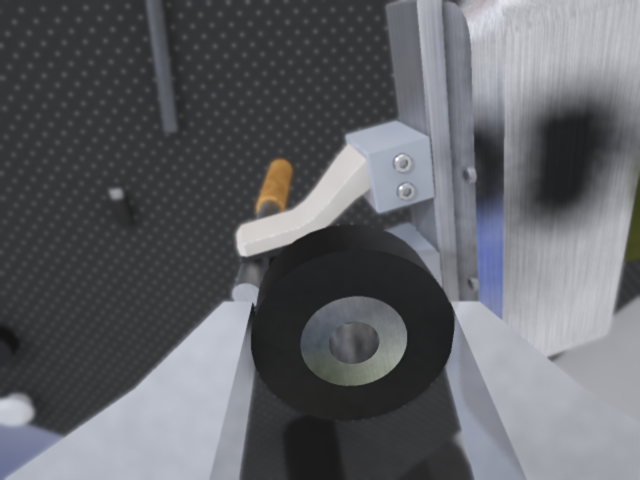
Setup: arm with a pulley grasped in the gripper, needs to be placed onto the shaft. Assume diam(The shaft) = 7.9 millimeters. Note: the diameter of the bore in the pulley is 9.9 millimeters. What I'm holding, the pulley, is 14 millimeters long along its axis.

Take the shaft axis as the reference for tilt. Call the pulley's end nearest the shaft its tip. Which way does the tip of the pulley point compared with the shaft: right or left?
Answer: Left

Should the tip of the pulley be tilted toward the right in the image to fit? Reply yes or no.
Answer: yes
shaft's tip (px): x=247, y=295
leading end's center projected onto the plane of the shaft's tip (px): x=343, y=272

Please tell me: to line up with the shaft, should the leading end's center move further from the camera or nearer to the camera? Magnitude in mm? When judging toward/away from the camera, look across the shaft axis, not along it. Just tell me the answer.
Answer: 10.5 mm further

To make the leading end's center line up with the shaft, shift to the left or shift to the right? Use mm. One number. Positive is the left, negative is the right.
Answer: 24.0

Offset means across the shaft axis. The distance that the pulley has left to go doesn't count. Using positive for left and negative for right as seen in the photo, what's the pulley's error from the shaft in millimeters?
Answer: -24.0 mm
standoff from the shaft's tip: 13.1 mm
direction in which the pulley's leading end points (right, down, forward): [-0.07, -0.37, 0.92]

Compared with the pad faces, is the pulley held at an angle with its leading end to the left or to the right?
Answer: left

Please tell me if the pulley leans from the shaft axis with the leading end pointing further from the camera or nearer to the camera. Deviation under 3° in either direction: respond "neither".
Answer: further

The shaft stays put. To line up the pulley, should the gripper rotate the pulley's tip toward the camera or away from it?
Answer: Rotate the tip 8° toward the camera.
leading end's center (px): x=345, y=305
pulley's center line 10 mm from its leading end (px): x=351, y=331
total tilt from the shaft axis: 9°
